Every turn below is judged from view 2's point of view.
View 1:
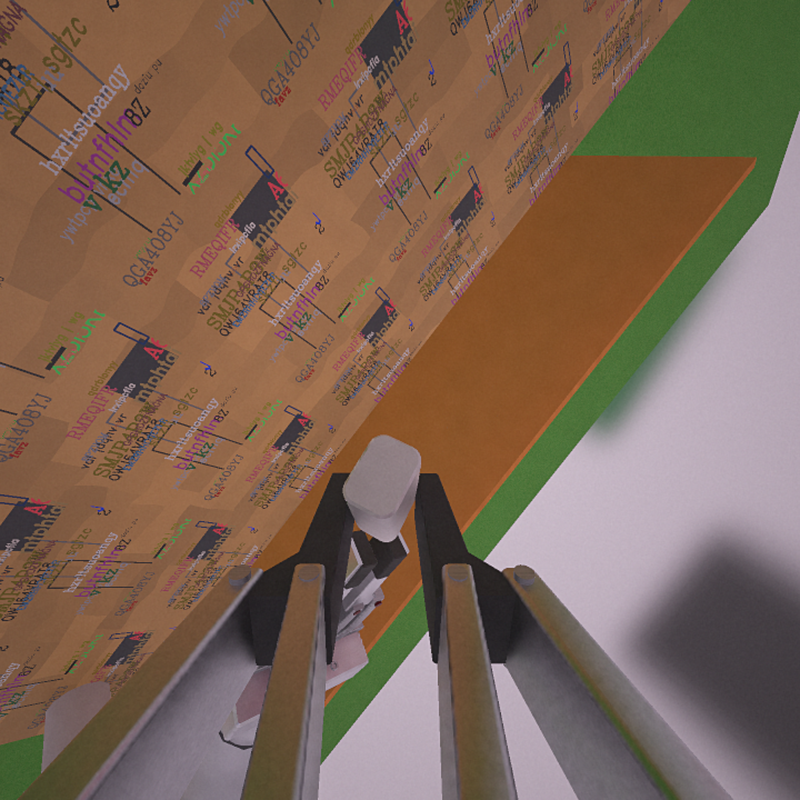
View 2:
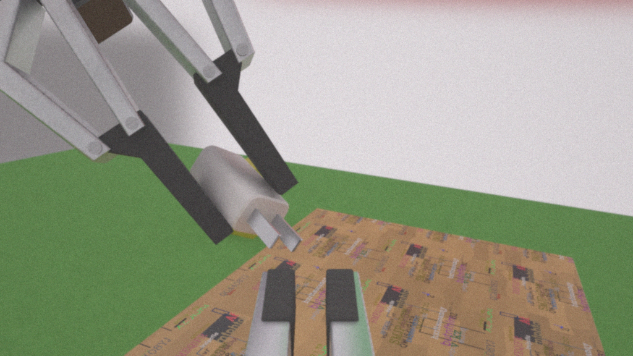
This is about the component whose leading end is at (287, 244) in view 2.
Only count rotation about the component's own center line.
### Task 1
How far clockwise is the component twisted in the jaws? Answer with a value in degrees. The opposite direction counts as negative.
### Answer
-28
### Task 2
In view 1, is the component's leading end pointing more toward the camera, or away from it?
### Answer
Away
